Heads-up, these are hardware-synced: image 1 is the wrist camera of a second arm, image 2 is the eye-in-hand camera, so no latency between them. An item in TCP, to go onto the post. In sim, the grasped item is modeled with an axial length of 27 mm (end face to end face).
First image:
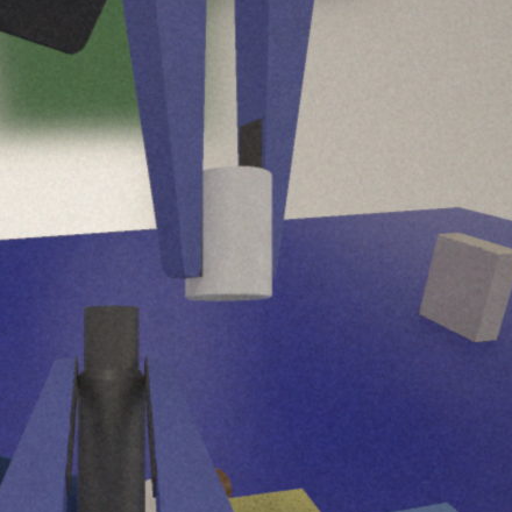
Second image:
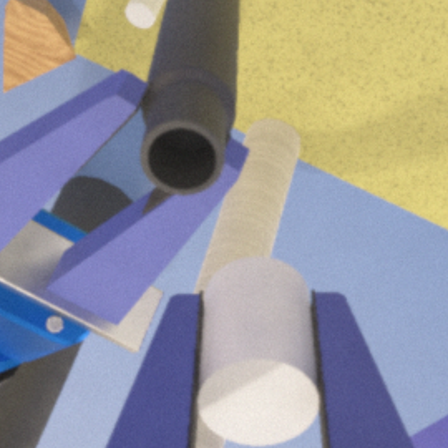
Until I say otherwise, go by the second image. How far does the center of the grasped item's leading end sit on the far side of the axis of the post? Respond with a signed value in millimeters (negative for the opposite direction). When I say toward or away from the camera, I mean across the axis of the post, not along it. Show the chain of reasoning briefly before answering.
The second image: leading end at [257, 297], post at [182, 159]
The first image: leading end at [227, 298], post at [111, 307]
Let g be the gap along the axis, d the offset away from the second image's camera, and s the offset to the right in the second image
s ≈ 13.9 mm
In the second image it looks 22.3 mm out along the axis: 0.48 g + 0.87 d - 0.09 s = 22.3
In the first image it looks 2.0 mm out along the axis: 1.0 g + 0.05 d - 0.03 s = 2.0
Solving: g = 1.1 mm, d = 26.5 mm
=> 26.5
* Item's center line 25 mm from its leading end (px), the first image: [227, 185]
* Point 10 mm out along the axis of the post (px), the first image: [111, 267]
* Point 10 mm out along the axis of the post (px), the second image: [177, 191]
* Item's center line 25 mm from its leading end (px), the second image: [258, 396]
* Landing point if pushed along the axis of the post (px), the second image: [257, 293]
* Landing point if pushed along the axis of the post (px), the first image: [227, 303]
